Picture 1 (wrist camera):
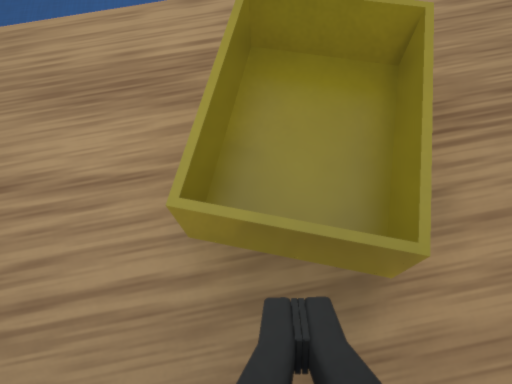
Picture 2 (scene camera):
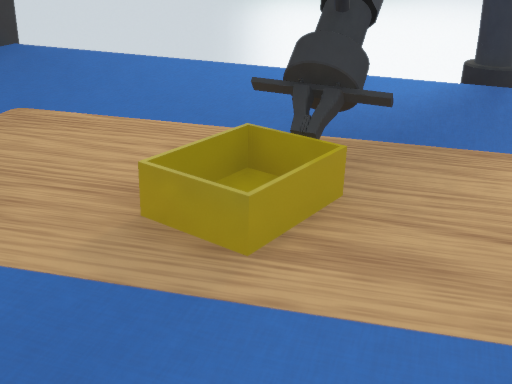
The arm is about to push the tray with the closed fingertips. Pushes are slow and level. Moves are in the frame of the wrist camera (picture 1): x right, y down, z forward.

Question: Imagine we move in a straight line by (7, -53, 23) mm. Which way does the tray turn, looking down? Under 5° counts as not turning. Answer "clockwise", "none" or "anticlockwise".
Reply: none

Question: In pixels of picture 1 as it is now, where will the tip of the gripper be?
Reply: (307, 167)

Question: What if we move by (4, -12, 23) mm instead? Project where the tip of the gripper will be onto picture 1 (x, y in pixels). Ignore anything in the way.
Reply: (300, 266)

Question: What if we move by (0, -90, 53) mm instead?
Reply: (284, 97)

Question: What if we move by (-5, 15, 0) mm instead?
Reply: (282, 355)
